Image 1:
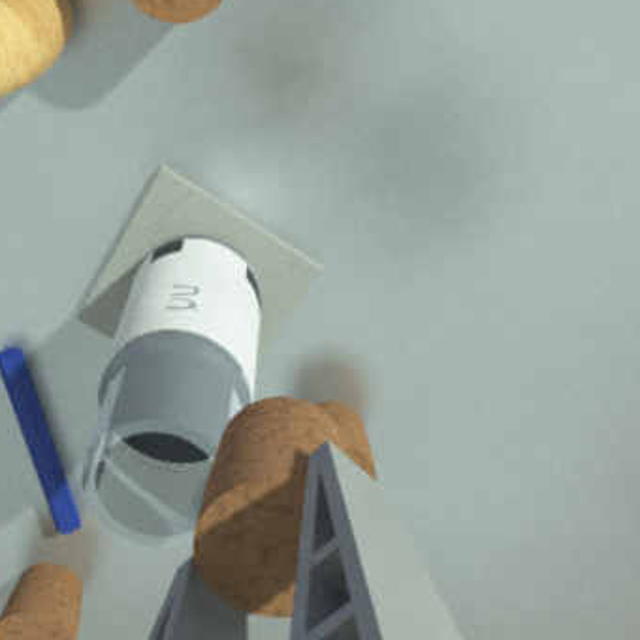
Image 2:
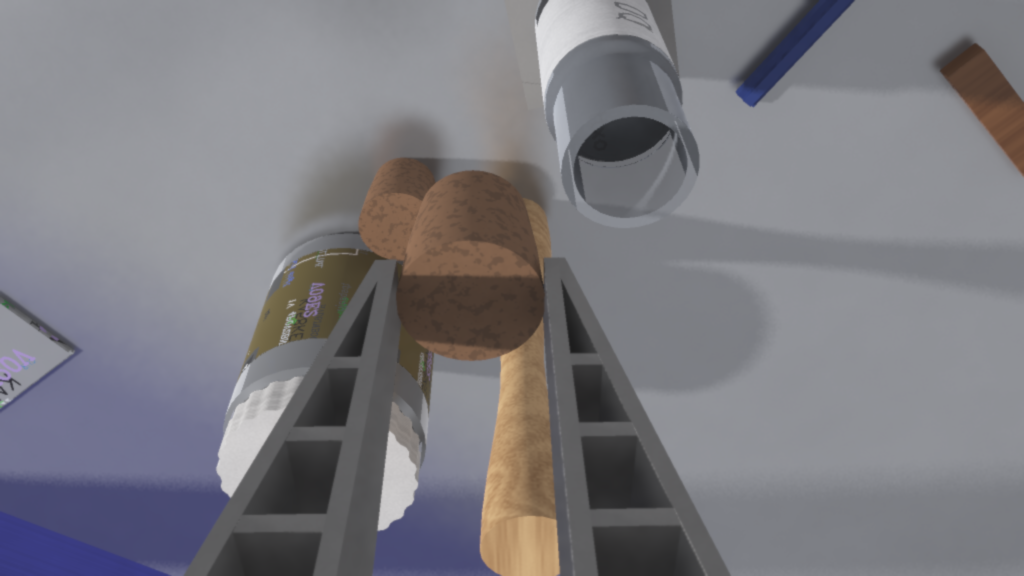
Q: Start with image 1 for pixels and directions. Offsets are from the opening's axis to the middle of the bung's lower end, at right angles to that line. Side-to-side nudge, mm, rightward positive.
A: -21 mm

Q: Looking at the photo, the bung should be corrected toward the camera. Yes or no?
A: No
